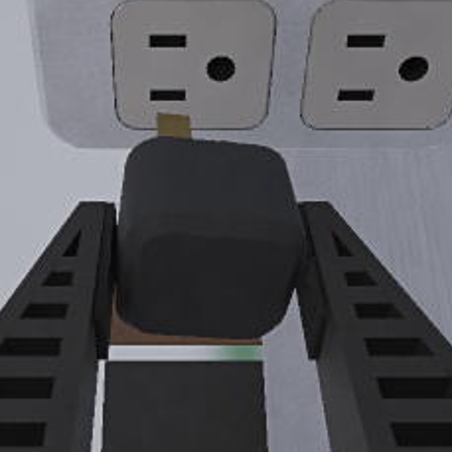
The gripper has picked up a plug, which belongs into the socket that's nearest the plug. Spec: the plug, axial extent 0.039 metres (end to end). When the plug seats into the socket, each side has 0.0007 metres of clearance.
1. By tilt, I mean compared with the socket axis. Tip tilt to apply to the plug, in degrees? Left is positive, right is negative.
-3°

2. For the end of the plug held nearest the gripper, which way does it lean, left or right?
right

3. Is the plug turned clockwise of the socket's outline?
Yes.

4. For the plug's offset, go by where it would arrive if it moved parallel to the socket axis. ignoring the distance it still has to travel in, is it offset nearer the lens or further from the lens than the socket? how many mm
further from the lens, 8.4 mm

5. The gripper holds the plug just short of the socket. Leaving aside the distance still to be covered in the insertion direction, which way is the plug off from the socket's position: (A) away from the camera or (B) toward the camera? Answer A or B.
A
